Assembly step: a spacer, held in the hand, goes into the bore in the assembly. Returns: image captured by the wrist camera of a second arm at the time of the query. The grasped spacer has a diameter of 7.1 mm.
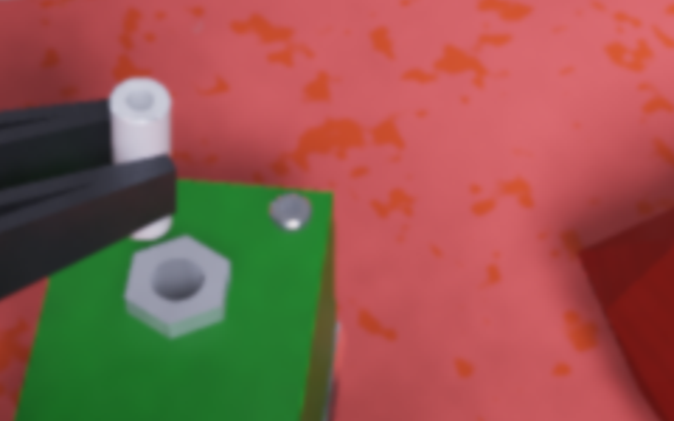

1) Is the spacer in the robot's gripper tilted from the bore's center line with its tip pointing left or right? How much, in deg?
4° left
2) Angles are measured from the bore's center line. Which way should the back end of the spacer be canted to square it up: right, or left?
It should be canted left.
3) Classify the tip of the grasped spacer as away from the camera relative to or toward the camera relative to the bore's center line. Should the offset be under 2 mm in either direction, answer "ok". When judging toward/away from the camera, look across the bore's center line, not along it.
ok
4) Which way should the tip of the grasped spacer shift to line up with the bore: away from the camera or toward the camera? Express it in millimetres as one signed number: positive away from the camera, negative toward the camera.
-0.7
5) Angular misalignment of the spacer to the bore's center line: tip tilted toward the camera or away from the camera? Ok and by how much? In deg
2° away
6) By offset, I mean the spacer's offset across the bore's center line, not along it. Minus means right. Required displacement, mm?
-3.2 mm
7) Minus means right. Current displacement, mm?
3.2 mm
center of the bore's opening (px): (177, 279)
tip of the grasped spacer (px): (144, 217)
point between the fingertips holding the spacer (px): (158, 154)
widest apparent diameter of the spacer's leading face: 55 px
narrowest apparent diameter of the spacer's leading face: 43 px
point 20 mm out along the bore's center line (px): (164, 184)
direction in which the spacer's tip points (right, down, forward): [-0.04, 0.55, 0.83]
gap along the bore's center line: 13.2 mm
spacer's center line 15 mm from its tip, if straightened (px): (132, 141)
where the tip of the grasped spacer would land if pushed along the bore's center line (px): (153, 278)
